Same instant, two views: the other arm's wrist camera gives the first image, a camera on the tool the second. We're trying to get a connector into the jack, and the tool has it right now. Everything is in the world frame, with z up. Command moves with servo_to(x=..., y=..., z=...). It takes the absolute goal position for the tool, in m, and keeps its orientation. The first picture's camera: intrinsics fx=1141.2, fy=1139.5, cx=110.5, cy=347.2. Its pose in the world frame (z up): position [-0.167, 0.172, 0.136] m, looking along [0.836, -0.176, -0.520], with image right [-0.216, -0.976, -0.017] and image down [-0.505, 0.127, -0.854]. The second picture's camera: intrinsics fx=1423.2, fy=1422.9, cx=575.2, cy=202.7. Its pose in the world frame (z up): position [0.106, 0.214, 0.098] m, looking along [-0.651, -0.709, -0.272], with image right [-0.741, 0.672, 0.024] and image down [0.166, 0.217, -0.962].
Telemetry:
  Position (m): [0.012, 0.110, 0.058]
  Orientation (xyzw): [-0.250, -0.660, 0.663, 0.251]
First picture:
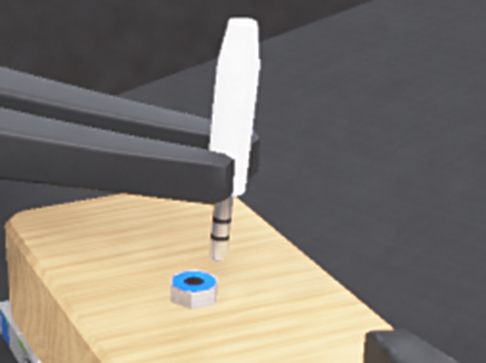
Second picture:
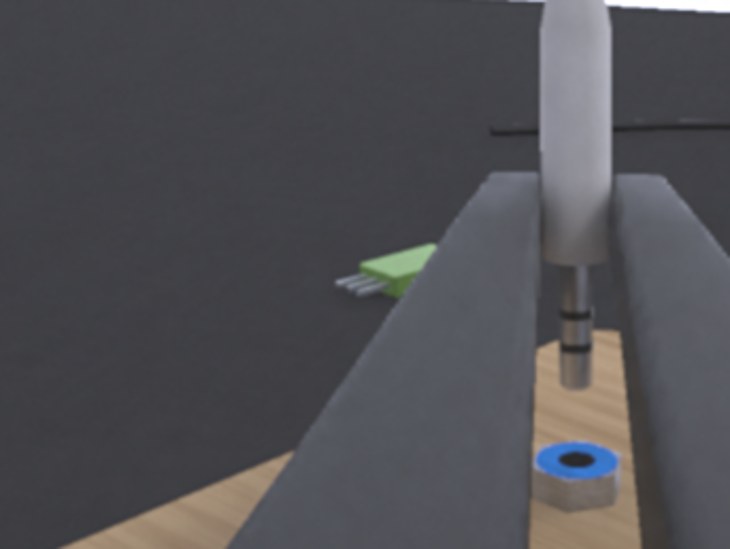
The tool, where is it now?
[0.012, 0.110, 0.058]

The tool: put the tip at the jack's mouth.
servo_to(x=0.015, y=0.114, z=0.052)
